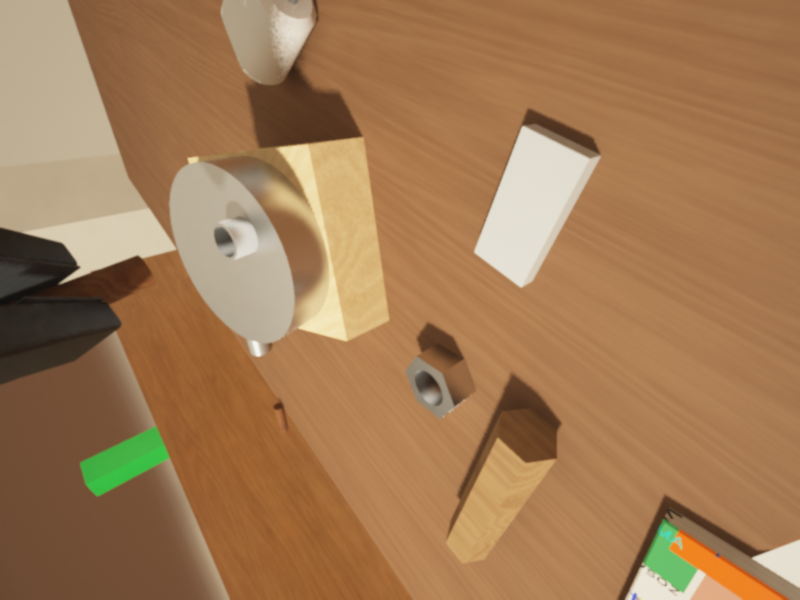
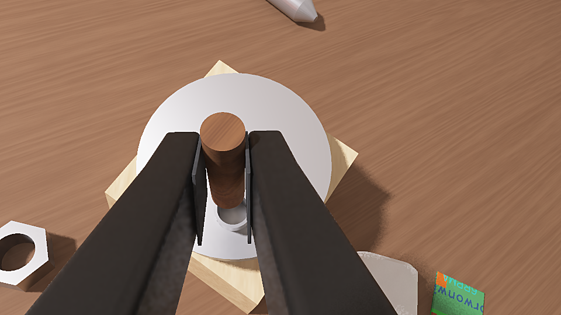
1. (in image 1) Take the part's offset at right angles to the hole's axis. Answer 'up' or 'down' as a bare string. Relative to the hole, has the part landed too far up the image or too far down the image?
down

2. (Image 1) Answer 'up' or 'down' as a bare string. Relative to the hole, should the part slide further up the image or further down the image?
up

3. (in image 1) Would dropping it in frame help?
No

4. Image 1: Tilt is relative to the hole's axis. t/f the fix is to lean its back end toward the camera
true

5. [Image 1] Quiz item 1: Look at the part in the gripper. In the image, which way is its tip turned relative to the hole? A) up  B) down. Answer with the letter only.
A

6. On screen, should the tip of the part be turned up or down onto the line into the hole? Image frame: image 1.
down
